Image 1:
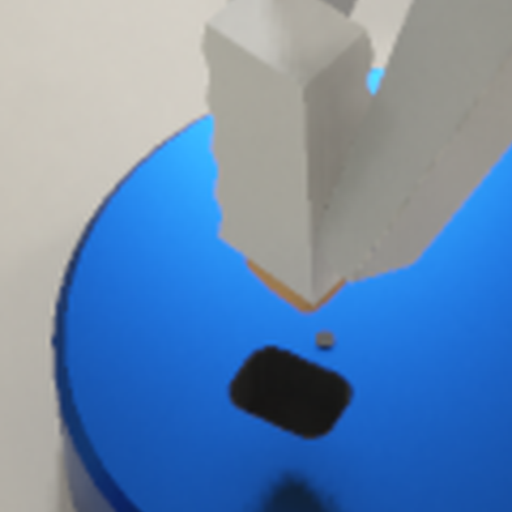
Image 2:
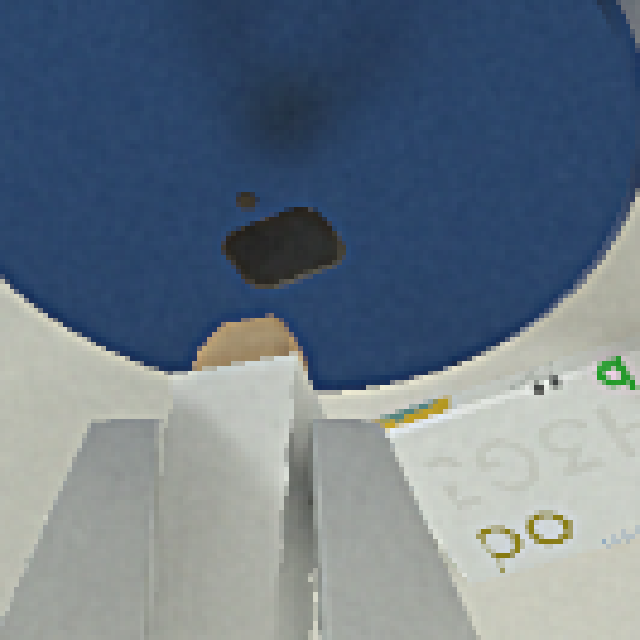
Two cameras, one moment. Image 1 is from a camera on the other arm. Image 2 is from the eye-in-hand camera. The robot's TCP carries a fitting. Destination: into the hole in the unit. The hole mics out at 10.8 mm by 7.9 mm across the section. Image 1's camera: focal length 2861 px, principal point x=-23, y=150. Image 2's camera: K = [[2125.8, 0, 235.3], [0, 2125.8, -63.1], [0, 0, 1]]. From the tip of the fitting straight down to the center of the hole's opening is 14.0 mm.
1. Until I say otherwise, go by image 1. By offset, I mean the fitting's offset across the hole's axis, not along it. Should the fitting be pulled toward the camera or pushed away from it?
pulled

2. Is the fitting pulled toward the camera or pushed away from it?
pushed

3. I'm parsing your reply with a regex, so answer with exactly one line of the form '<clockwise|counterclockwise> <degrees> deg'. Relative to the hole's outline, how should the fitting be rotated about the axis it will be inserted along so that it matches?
counterclockwise 13 deg

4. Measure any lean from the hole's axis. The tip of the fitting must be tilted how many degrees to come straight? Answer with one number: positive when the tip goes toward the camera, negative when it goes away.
+2°

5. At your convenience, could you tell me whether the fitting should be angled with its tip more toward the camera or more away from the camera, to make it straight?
Toward

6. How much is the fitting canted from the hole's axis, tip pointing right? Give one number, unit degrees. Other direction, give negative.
1

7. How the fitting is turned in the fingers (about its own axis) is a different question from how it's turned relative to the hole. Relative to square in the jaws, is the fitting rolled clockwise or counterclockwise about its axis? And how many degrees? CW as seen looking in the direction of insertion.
Counterclockwise, 18°

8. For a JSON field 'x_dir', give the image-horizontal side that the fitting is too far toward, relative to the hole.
right
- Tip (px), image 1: x=299, y=287
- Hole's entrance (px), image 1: x=290, y=392
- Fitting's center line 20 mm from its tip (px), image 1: x=293, y=158
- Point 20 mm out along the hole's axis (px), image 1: x=288, y=268
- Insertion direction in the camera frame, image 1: [0.09, 0.64, 0.76]
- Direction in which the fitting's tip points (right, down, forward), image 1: [0.12, 0.61, 0.78]
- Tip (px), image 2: x=255, y=335
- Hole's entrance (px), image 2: x=283, y=248
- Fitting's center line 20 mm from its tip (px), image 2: x=238, y=510
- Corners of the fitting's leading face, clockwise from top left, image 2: x=217, y=325, x=279, y=314, x=293, y=345, x=231, y=355
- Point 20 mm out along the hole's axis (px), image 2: x=265, y=399
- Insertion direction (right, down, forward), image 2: [0.10, -0.56, 0.82]
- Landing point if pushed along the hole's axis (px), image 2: x=268, y=232
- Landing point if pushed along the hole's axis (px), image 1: x=300, y=372

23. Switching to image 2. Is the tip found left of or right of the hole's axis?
Left

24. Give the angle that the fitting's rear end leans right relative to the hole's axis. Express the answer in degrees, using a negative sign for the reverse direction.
1
